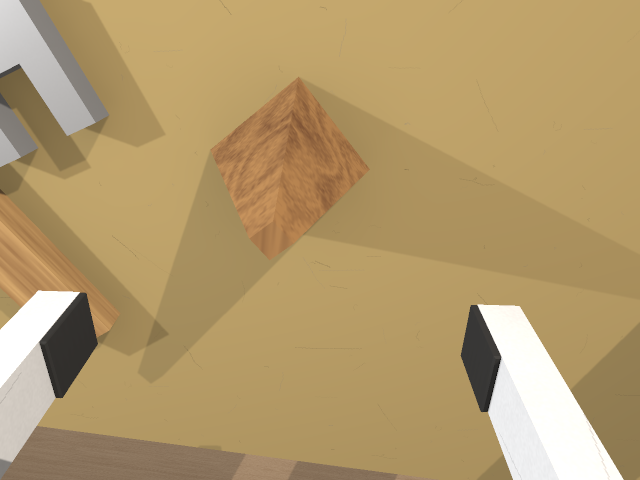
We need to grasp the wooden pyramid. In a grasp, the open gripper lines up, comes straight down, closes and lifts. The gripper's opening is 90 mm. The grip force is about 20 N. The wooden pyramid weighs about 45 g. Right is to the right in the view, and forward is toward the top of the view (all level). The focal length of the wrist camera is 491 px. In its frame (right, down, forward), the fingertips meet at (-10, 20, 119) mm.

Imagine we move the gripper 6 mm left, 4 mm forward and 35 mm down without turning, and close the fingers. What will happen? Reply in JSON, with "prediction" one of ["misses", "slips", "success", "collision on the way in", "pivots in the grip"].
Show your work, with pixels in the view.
Open fingertips: (120, 239) and (418, 248)
Their height above the table: 72 mm
Way in: clear.
The fingers overlap it by 5 mm from their tips.
Width at the pads: 15 mm
Once gripped, the pads press on it about 20° from head-on.
Weight: about 45 g
Center of mass: (286, 178), 1 mm horizontally from the middle of where it's gripped
The pads can hold that.
Answer: {"prediction": "success"}

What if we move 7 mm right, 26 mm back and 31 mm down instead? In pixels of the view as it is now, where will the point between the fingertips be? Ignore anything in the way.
(313, 333)

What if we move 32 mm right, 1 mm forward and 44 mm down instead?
(392, 239)

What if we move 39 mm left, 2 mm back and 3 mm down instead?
(125, 323)

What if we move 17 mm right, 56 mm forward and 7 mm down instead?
(352, 81)

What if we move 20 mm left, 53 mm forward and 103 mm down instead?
(245, 46)

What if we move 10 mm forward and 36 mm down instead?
(288, 225)

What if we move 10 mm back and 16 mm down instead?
(285, 317)

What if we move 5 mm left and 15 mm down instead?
(265, 290)
